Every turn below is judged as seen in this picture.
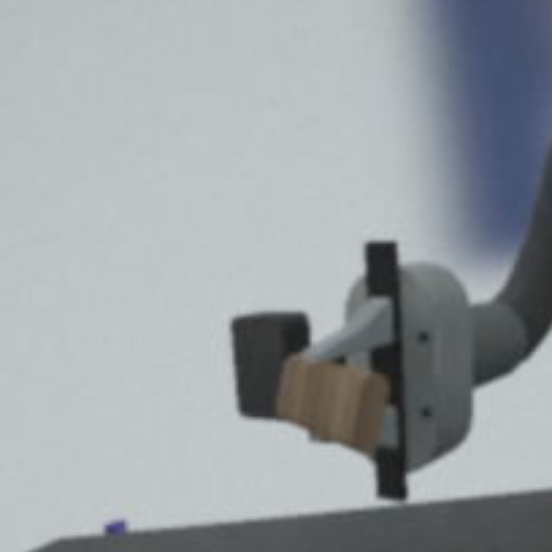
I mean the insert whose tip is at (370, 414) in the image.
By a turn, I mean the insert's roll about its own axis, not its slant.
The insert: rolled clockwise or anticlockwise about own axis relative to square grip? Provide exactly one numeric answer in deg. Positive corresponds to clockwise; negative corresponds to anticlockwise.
17
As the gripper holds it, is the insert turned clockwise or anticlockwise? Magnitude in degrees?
17° clockwise
